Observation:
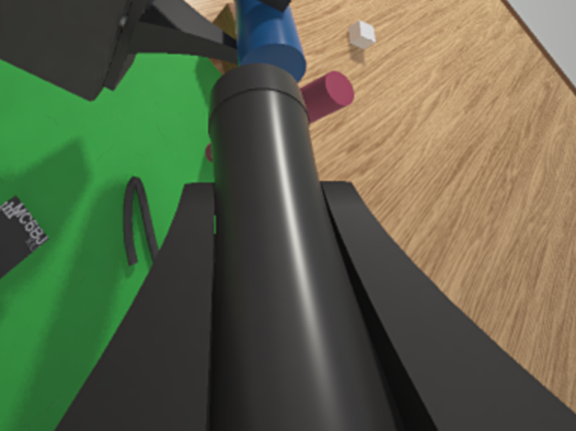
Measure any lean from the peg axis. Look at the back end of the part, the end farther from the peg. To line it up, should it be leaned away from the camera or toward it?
Away

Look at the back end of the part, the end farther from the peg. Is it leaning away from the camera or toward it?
Toward it

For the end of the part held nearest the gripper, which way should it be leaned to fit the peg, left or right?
left

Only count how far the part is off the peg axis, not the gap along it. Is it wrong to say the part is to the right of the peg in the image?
Yes

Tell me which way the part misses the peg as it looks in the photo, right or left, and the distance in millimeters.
Left, 7.3 millimeters

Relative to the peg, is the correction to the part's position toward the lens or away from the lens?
Away from the lens
